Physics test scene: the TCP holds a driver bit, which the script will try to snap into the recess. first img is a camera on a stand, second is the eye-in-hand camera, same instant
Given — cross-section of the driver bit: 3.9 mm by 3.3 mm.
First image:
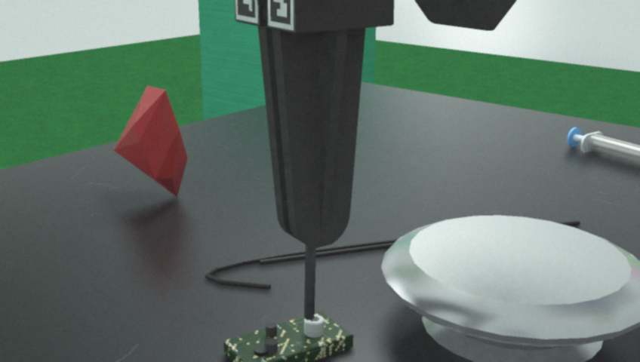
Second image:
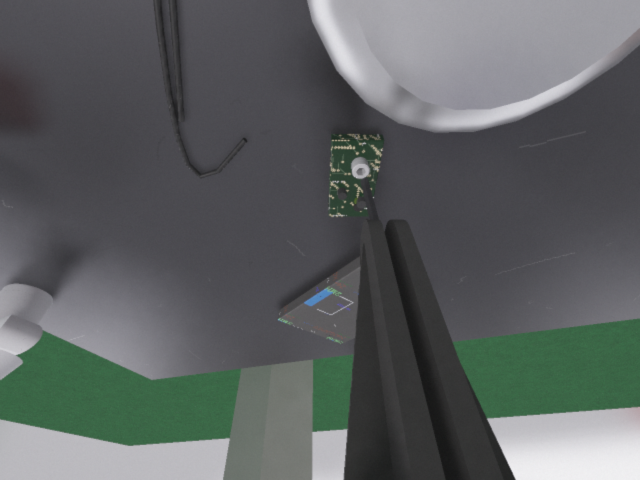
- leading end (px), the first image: [309, 318]
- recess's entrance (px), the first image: [314, 318]
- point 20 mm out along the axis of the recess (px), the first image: [314, 270]
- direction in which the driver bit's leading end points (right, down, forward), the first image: [-0.02, 0.94, 0.34]
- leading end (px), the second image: [364, 180]
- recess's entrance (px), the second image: [360, 171]
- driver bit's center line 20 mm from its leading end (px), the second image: [372, 211]
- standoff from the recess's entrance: 0.2 cm
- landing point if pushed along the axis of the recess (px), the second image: [363, 178]
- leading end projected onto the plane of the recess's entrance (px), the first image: [309, 323]
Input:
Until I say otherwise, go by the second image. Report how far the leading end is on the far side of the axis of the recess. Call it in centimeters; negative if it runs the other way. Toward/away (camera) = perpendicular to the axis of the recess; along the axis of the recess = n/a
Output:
0.4
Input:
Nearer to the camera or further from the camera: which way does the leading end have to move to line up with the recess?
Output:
nearer
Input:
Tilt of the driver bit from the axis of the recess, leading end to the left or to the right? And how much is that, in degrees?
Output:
left, 2°
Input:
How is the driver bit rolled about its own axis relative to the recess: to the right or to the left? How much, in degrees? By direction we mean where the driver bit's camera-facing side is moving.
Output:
Hard to tell from this view: somewhere between 16° left and 14° right. A closer look or another angle would help.
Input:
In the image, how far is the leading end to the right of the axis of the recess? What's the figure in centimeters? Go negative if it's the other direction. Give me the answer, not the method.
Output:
0.1
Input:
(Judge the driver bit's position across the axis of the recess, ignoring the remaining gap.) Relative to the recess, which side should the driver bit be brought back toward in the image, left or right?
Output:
Left
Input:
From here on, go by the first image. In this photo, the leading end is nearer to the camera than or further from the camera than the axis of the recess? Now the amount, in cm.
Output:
nearer, 0.3 cm
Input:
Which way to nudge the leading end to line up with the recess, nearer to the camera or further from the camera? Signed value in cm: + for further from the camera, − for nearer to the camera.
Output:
0.3
